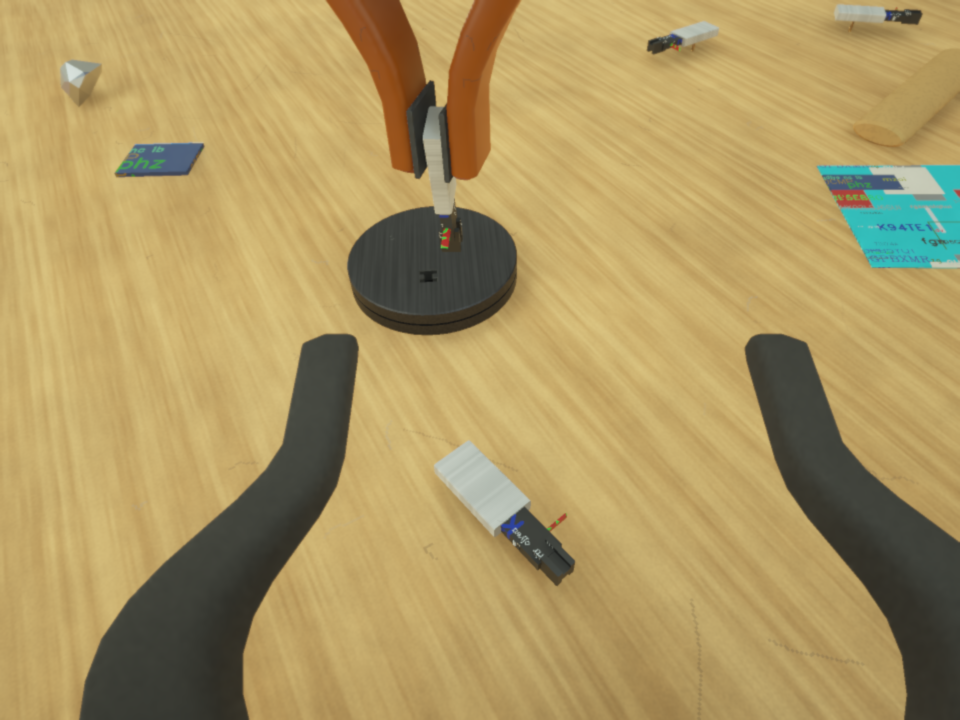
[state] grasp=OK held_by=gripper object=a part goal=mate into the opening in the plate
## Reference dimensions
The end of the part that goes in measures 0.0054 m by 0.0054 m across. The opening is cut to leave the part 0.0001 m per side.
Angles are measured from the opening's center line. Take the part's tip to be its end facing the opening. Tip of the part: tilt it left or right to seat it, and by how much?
Left by 2°
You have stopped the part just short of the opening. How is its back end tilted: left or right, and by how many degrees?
Left, 2°
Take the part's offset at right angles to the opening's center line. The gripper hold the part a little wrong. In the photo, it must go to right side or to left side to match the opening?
Left side
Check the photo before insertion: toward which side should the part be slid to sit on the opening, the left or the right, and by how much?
The left, 8.3 mm
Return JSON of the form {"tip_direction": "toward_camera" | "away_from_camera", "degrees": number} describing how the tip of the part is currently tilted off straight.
{"tip_direction": "away_from_camera", "degrees": 9}
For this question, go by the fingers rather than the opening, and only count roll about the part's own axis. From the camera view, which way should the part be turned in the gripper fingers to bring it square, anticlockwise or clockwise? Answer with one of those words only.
clockwise
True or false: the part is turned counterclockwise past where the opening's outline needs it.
False
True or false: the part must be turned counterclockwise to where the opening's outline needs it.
True
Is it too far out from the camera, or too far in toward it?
Too far in toward the camera, 17.1 mm.
